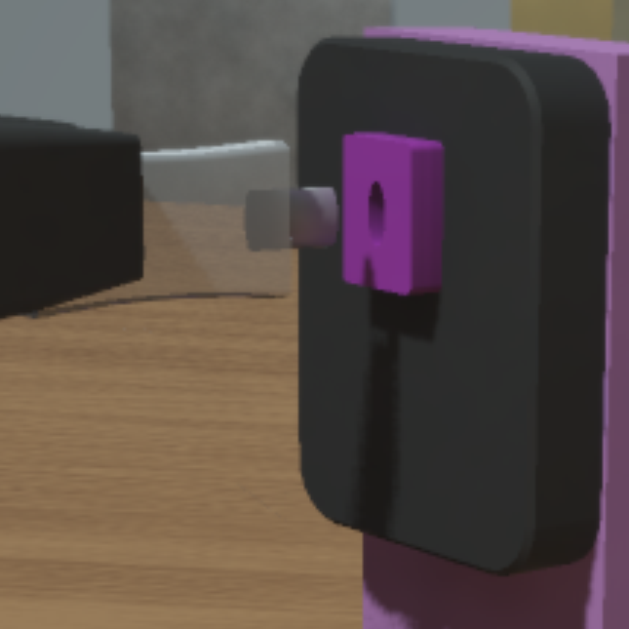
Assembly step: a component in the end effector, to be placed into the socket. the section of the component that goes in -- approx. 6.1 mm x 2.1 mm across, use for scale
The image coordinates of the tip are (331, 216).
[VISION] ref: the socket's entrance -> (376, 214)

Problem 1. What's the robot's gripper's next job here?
It's lined up and straight, so slide it straight in.
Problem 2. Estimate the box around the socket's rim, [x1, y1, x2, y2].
[368, 181, 384, 246]
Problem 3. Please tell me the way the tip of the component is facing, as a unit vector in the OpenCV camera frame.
[0.67, -0.15, 0.73]
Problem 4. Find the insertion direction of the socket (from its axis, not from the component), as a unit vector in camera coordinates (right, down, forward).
[0.67, -0.15, 0.73]
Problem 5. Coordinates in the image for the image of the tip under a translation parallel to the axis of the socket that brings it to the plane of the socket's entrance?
(376, 214)
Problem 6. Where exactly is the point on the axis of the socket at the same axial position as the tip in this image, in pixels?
(331, 216)
